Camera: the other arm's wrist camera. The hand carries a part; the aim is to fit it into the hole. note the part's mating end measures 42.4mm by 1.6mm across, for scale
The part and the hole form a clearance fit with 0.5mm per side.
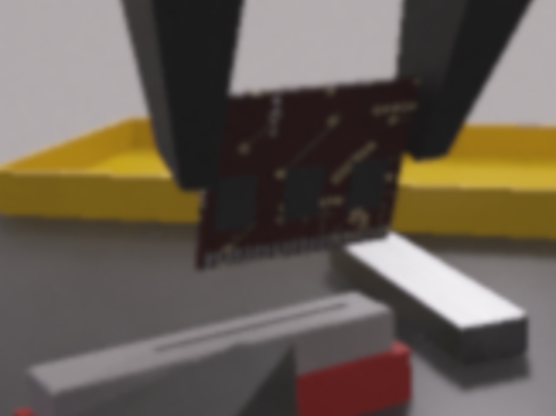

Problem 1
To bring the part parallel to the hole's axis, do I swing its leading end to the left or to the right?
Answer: Right
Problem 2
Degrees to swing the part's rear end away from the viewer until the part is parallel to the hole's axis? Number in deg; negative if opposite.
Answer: 20
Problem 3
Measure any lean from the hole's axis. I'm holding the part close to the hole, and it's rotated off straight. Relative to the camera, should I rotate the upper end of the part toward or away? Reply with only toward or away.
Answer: away
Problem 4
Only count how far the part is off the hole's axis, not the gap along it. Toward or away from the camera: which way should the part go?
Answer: Toward the camera
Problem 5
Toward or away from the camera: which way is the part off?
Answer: Away from the camera
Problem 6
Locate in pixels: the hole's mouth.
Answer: [255, 326]
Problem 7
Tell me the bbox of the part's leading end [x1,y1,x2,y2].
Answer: [195, 236, 388, 272]
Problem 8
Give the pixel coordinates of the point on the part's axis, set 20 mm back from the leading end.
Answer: [306, 170]
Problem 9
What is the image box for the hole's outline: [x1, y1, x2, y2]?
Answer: [152, 302, 350, 351]
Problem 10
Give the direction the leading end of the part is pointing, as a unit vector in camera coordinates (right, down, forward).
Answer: [-0.17, 0.81, 0.56]
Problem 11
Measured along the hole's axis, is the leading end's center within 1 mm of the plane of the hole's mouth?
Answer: No
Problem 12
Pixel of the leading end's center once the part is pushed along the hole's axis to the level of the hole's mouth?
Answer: [298, 317]
